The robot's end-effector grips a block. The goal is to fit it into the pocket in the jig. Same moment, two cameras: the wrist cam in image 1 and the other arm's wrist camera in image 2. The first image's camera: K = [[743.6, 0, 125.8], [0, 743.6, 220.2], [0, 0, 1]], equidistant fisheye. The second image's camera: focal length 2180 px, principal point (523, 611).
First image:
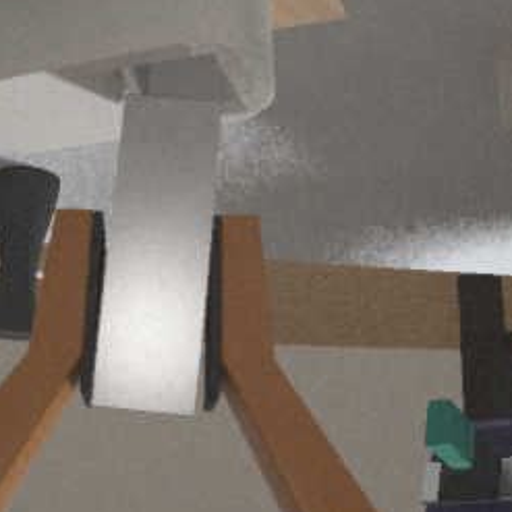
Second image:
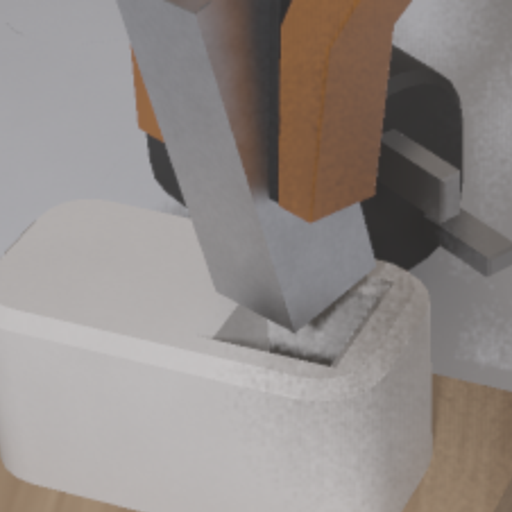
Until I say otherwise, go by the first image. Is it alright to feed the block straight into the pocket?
No. Swing the block's back end 4 degrees to the right and 11 degrees nearer to the camera, pivoting on its tip. Twist it 23 degrees anticlockwise, as seen from its back end. Move the block 0.8 mm further from the camera. Then push it straight in.
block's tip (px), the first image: (172, 111)
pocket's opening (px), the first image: (174, 93)
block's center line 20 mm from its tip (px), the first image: (160, 237)
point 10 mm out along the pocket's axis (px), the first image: (173, 149)
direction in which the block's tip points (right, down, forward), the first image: [0.10, -0.98, 0.15]
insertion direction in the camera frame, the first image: [0.05, -0.94, 0.34]
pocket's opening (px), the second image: (294, 307)
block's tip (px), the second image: (296, 280)
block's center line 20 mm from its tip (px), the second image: (256, 150)
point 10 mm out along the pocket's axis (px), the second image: (290, 240)
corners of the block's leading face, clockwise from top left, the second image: (216, 292), (297, 227), (376, 267), (295, 334)
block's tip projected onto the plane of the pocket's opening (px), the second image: (297, 304)
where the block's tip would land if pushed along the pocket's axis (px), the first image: (173, 90)
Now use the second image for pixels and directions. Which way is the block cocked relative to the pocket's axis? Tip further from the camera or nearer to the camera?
further
